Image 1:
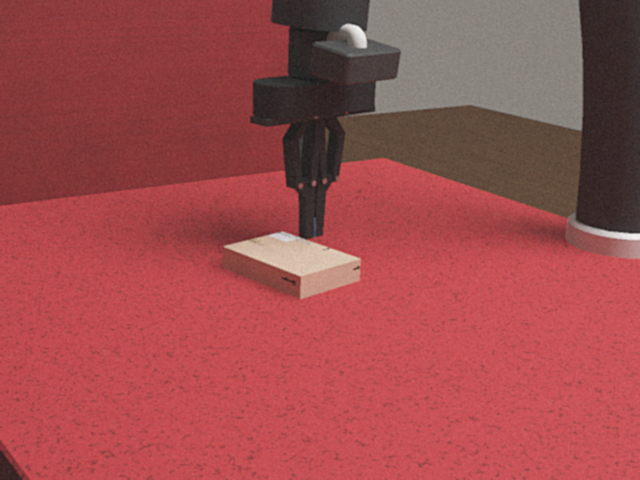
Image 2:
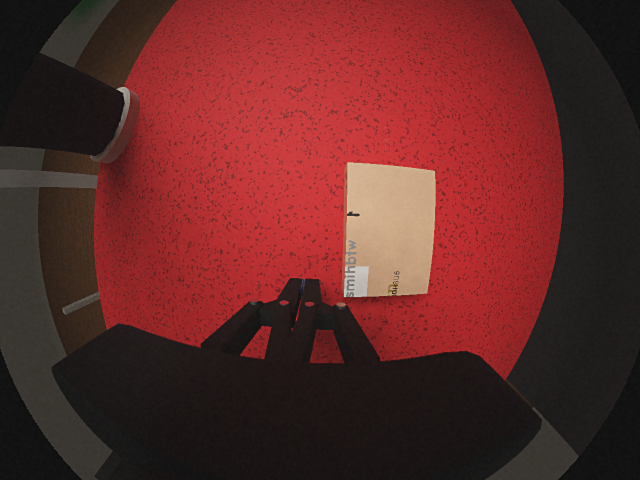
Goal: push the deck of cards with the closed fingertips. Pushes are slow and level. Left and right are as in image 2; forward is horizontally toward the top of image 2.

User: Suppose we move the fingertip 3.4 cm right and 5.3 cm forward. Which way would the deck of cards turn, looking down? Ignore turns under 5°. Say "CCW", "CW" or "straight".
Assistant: CW

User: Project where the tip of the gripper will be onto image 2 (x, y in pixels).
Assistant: (353, 209)

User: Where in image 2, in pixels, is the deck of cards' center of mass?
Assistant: (389, 231)

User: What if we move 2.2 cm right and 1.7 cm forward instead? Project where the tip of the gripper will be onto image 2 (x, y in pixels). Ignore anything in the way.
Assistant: (335, 260)
